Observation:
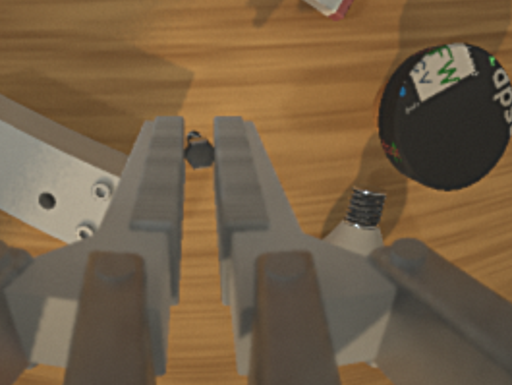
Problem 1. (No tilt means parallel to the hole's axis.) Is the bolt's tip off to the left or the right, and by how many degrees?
The left, 5°
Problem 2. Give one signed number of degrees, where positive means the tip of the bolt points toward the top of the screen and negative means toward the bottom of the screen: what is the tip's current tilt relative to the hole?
3
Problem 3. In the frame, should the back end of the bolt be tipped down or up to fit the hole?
up
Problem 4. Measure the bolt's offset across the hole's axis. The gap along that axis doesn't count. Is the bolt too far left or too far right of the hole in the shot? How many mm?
Right, 40.1 mm
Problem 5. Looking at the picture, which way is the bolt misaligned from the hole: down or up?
Up
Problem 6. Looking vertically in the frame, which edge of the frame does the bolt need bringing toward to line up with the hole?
The bottom edge
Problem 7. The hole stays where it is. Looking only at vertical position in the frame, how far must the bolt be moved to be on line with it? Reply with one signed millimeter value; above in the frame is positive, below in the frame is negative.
-19.9 mm
